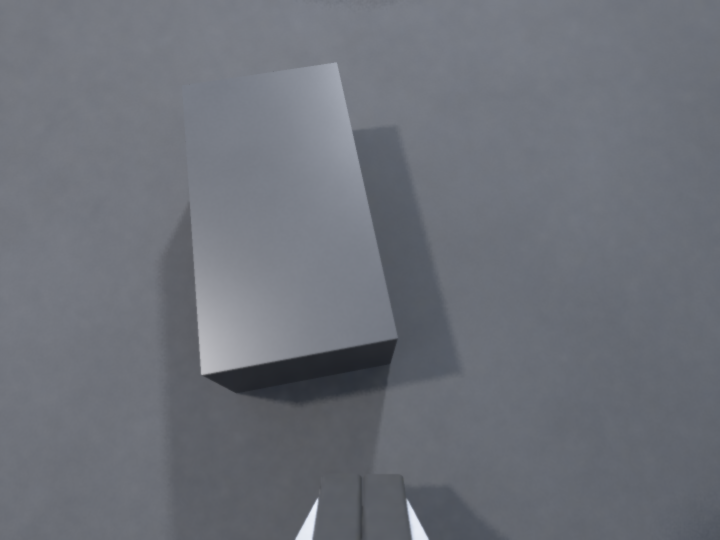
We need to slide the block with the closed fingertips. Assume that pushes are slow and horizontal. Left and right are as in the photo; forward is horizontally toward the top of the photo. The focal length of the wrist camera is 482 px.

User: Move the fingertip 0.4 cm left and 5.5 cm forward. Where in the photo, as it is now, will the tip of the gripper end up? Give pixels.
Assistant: (347, 278)

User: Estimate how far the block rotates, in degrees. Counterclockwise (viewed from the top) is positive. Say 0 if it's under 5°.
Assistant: 7

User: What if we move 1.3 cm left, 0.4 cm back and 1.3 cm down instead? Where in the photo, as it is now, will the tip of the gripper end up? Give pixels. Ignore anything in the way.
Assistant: (313, 502)

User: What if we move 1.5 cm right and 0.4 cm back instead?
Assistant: (424, 508)

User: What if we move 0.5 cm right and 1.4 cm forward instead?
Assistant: (381, 430)

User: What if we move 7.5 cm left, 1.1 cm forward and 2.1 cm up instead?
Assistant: (7, 439)

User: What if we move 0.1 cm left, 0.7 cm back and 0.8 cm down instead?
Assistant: (359, 518)
